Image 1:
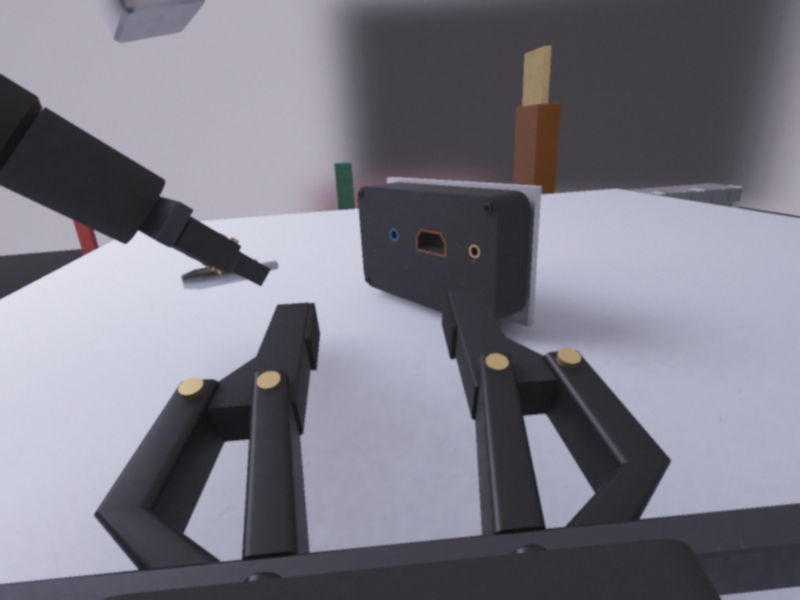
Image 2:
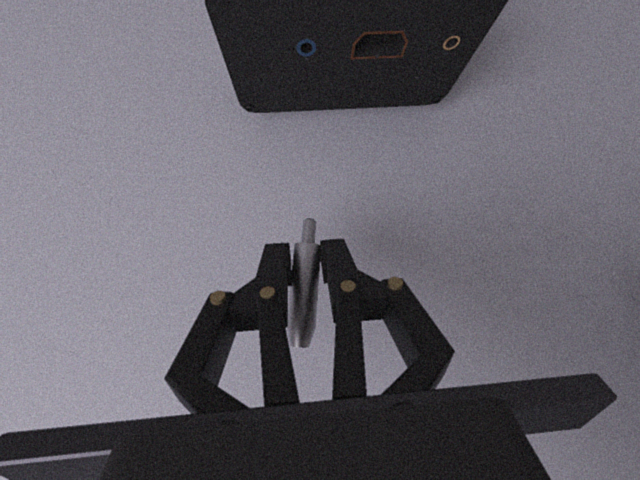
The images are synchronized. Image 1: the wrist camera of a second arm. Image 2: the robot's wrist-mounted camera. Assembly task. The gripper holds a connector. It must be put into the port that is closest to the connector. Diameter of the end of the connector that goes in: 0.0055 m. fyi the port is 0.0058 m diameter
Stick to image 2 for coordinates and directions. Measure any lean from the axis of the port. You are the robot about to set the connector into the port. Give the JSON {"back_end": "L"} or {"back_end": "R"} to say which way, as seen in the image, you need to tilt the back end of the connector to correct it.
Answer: {"back_end": "R"}
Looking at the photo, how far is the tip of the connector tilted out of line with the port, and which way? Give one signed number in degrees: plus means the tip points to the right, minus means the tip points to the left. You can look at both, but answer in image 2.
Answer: 8.5°
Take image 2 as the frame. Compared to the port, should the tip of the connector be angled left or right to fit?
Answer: Left.
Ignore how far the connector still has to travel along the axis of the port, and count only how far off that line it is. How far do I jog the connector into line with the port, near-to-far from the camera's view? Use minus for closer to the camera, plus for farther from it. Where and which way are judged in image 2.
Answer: -3.0 mm
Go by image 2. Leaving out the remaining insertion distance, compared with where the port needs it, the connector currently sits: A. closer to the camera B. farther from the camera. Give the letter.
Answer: B
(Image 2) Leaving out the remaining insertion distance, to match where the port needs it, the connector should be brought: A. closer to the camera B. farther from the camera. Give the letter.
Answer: A
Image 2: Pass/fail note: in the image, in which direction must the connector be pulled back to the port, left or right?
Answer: Right
